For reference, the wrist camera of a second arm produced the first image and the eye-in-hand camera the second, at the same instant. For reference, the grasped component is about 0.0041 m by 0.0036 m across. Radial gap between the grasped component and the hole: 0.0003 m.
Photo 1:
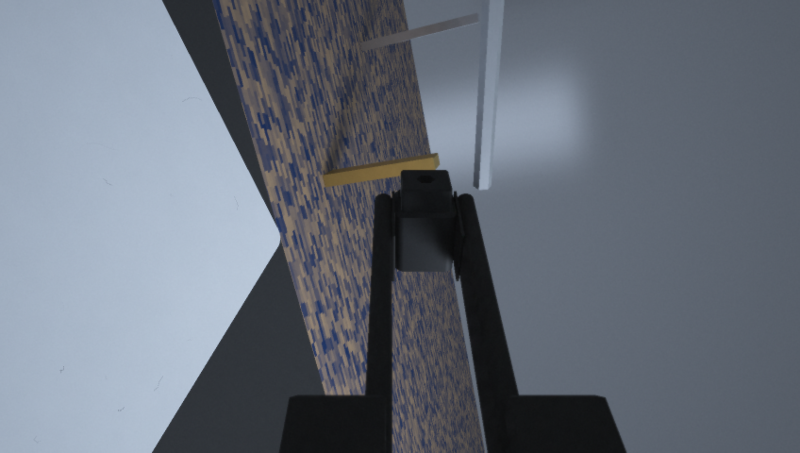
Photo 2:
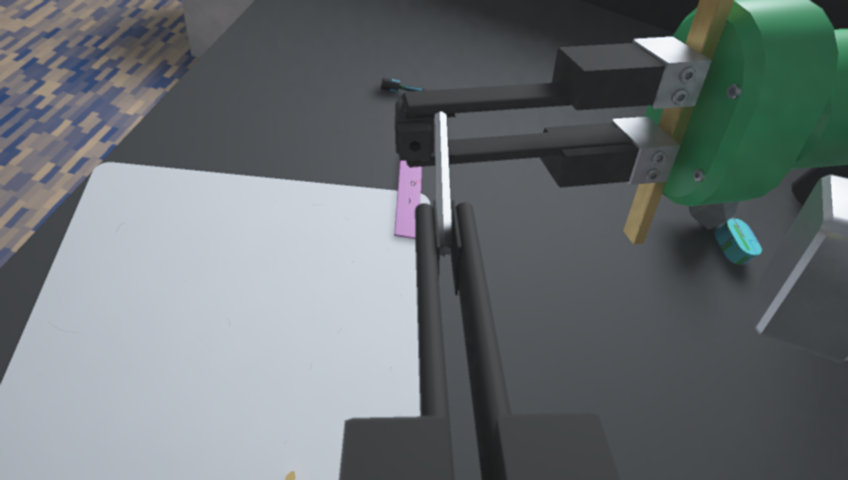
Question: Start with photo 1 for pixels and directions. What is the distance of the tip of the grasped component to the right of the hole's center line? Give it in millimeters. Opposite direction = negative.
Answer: 13
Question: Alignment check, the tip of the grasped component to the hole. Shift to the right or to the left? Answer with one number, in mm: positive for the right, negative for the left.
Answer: -13
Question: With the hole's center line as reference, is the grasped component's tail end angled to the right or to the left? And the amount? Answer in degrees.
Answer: 3° left
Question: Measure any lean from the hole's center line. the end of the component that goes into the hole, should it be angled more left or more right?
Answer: left
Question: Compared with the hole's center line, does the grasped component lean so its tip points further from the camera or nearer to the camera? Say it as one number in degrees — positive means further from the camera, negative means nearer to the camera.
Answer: -2
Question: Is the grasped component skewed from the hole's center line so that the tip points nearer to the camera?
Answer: Yes
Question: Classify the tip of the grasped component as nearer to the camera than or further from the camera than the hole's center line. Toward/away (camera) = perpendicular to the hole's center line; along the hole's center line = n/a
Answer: Nearer
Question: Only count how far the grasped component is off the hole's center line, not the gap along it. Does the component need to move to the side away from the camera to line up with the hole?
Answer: Yes
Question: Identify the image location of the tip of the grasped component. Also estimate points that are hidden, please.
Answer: (482, 187)
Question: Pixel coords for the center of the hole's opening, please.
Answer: (425, 179)
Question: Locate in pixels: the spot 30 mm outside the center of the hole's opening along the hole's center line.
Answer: (431, 52)
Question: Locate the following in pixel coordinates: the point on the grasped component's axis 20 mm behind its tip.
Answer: (487, 99)
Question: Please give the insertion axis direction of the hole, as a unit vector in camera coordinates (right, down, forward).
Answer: [0.00, 0.84, 0.54]
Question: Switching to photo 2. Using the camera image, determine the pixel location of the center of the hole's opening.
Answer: (415, 146)
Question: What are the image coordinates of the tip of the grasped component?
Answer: (440, 117)
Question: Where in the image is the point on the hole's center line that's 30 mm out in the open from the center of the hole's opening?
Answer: (416, 192)
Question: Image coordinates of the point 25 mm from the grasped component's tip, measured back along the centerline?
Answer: (441, 156)
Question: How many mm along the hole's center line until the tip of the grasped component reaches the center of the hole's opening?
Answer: 2 mm
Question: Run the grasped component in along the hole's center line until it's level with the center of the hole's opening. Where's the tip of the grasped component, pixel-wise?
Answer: (439, 114)
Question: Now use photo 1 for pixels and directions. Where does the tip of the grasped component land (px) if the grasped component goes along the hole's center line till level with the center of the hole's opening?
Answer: (481, 195)
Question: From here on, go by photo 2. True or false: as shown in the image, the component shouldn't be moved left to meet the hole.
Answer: False
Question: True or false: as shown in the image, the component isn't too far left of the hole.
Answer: True
